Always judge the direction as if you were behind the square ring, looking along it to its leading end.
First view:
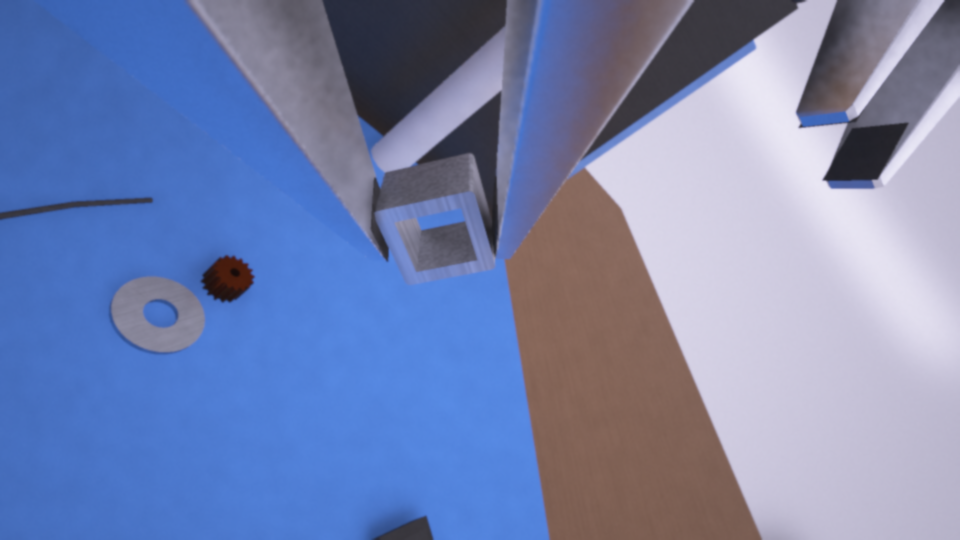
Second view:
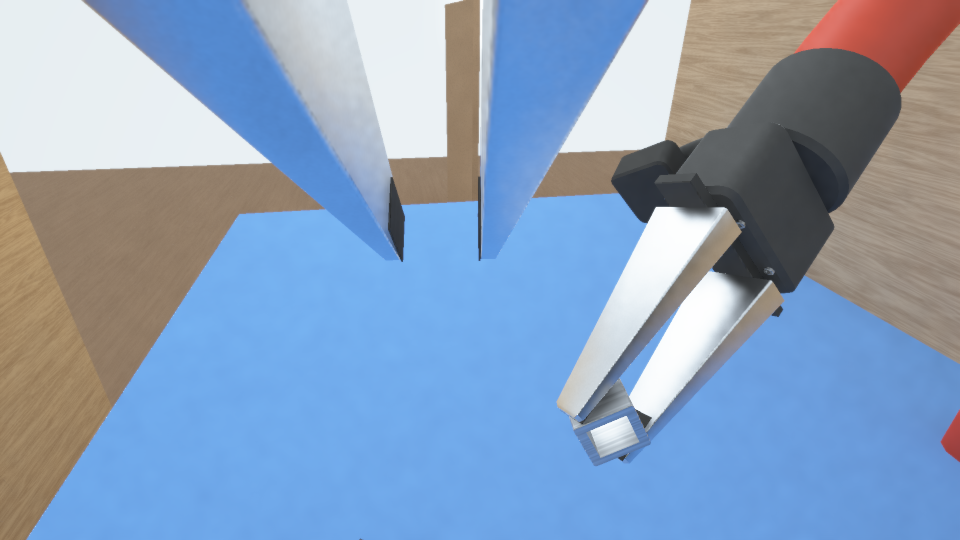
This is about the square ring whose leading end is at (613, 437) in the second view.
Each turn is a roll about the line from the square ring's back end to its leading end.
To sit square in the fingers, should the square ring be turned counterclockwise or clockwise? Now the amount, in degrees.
Clockwise, 14°
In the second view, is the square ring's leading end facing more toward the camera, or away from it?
Toward
